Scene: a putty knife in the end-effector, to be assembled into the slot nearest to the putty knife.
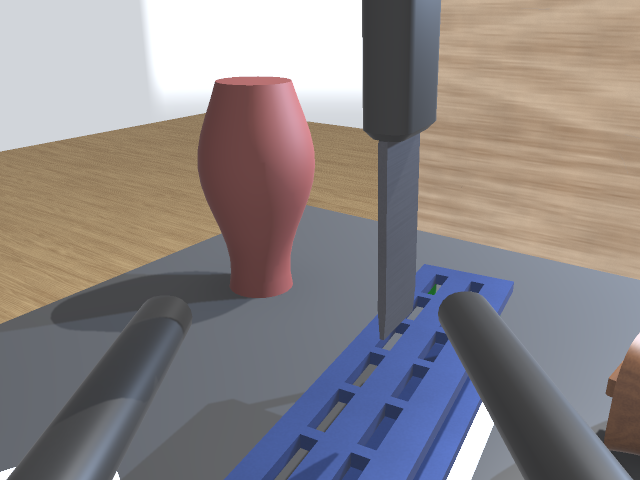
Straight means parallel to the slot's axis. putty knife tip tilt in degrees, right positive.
2
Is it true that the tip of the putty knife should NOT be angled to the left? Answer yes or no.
no
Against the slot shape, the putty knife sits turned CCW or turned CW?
CW
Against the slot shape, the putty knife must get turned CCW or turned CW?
CCW
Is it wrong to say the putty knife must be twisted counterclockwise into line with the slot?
No
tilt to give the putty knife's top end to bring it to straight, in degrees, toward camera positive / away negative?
-3°
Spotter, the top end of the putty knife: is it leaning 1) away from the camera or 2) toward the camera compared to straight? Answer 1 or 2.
2
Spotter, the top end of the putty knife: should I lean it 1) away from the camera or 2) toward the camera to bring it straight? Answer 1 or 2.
1
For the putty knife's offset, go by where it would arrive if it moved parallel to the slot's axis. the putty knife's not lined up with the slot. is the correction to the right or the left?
to the left
